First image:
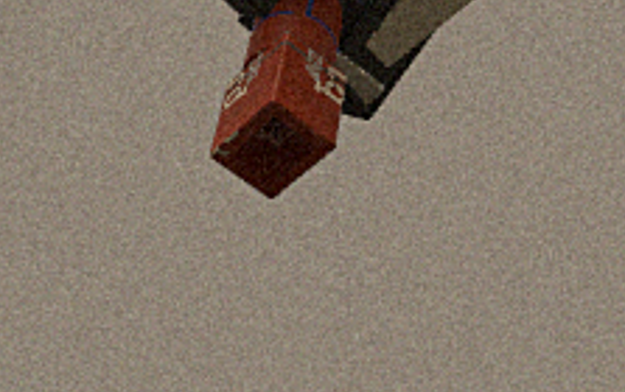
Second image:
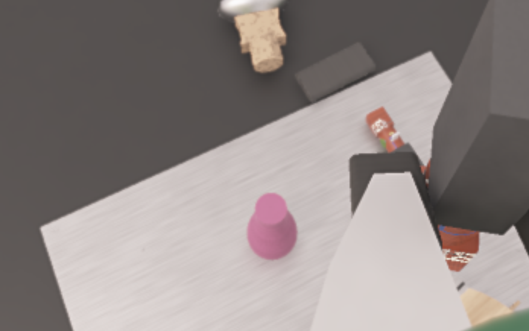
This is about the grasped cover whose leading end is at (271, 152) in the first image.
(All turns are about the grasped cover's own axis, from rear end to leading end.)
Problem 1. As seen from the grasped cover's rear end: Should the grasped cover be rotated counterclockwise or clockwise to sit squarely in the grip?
Counterclockwise
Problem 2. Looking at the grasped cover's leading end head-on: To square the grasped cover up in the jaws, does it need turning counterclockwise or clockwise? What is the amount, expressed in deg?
Clockwise, 11 deg
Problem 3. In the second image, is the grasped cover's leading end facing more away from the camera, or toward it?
Away
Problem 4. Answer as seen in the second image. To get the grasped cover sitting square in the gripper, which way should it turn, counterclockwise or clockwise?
Counterclockwise
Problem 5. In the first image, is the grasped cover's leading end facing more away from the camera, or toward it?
Toward
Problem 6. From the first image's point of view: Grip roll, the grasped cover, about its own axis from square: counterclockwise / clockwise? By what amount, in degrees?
Counterclockwise, 11 deg
